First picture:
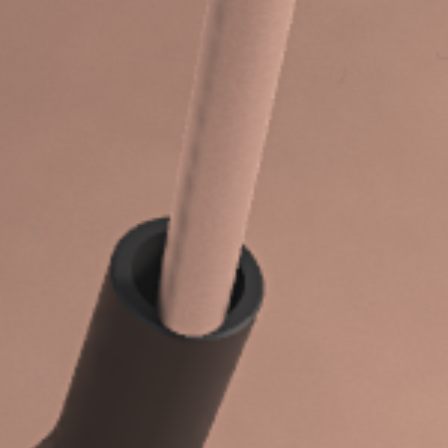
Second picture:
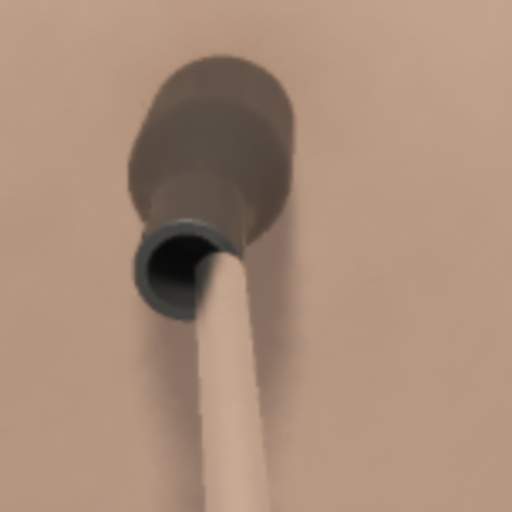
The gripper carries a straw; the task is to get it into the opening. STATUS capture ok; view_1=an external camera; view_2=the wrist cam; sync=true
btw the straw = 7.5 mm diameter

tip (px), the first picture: (191, 305)
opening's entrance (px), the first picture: (188, 275)
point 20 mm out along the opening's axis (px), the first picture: (232, 152)
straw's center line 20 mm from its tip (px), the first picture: (213, 194)
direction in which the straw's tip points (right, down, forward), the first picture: [0.01, 0.50, 0.87]
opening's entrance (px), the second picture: (186, 271)
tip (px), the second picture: (219, 274)
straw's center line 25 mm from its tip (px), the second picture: (225, 348)
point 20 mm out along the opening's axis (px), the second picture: (176, 314)
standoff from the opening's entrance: 1.3 mm
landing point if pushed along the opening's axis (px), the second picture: (220, 272)
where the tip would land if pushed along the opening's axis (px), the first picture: (188, 313)

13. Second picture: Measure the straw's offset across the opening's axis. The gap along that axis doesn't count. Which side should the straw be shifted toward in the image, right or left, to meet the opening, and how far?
Left, 5.1 mm

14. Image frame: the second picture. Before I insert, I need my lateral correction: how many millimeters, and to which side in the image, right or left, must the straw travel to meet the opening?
5.1 mm, left

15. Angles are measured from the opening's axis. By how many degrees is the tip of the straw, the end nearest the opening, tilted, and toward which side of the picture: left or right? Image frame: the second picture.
6° to the left

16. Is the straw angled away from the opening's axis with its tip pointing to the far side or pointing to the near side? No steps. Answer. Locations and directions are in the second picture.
near side

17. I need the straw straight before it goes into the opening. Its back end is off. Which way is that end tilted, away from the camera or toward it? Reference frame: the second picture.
Away from the camera.
